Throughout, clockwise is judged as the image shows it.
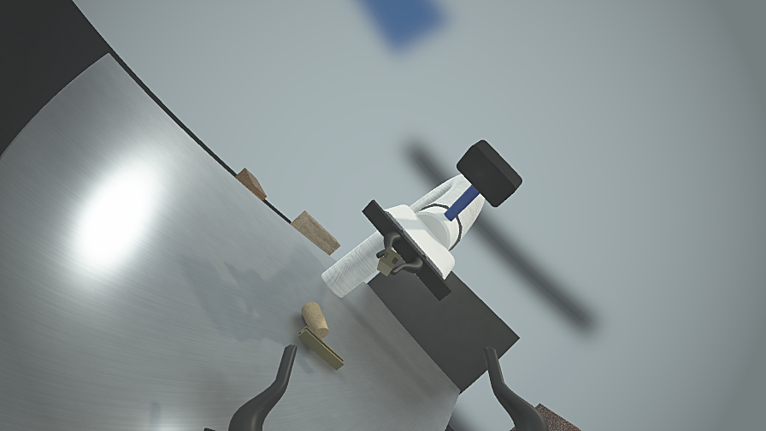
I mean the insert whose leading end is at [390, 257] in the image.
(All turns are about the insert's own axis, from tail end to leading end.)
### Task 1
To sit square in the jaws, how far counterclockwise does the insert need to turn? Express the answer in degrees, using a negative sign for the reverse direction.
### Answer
-16
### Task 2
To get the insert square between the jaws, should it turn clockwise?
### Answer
yes
